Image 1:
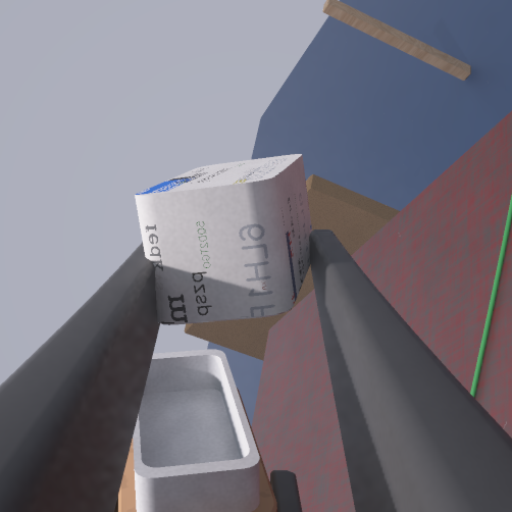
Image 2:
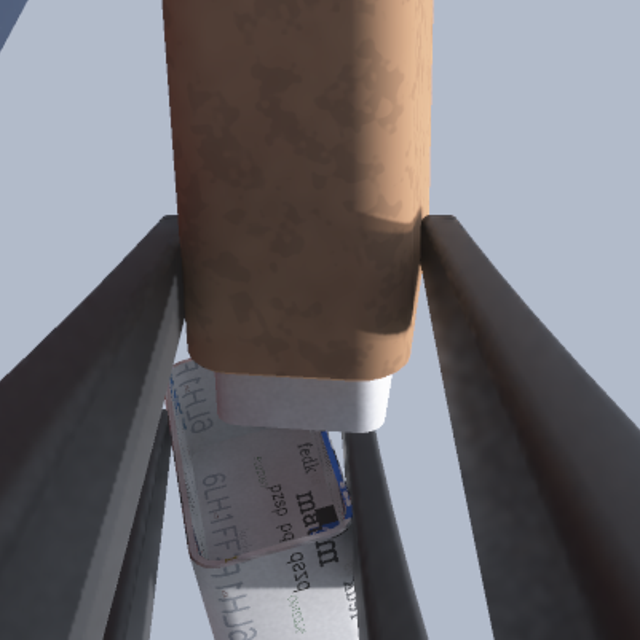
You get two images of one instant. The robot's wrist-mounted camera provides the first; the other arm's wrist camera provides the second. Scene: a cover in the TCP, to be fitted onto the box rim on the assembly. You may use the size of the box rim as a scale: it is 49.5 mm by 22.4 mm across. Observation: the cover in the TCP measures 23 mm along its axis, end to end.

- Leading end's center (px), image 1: (245, 283)
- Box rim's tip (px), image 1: (186, 403)
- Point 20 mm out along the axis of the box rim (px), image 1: (183, 312)
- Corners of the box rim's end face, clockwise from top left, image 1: (128, 355), (223, 348), (262, 466), (134, 480)
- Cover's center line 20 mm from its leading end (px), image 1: (231, 188)
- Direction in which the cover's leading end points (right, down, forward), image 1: [0.14, 0.98, 0.17]
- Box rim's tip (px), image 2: (322, 336)
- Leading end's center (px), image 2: (249, 437)
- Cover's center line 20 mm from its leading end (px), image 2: (270, 524)
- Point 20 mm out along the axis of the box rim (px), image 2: (325, 448)
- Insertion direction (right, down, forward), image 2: [-0.02, -0.92, -0.39]
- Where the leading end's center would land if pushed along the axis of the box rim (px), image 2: (242, 312)
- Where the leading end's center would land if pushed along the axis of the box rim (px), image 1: (246, 383)

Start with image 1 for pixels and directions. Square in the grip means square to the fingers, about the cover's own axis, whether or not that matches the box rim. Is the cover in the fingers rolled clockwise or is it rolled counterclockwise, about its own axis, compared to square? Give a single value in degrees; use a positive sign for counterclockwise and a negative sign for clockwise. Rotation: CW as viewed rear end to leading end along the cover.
-10

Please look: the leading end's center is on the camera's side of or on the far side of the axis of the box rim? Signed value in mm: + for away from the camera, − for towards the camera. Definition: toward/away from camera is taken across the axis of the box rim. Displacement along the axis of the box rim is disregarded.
7.8

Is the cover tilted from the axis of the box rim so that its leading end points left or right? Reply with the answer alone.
Right

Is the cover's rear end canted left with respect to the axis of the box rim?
Yes

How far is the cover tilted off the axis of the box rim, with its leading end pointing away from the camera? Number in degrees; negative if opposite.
-7

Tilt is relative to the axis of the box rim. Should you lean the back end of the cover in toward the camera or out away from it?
toward

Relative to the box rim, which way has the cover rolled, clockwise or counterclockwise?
Clockwise

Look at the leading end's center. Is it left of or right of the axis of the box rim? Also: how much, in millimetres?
Right, 12.7 mm

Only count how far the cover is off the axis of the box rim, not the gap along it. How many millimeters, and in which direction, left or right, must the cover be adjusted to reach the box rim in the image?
12.7 mm, left
